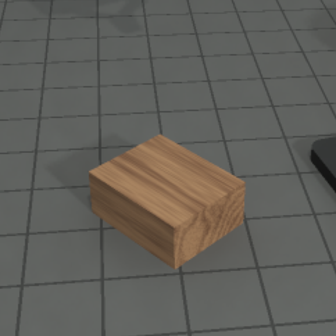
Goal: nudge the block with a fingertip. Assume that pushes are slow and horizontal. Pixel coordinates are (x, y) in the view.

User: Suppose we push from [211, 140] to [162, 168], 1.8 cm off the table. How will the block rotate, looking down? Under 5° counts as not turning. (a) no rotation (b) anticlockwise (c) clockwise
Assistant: b

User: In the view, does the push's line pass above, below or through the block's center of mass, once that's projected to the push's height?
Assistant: Above it

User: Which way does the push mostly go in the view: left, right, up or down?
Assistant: left
